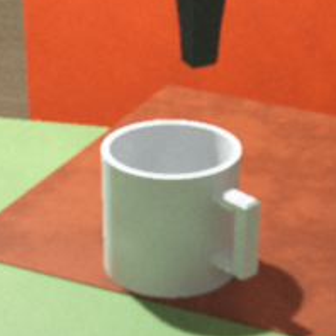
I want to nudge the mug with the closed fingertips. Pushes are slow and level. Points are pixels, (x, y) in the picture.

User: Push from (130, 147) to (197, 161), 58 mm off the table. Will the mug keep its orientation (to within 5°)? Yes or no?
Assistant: No
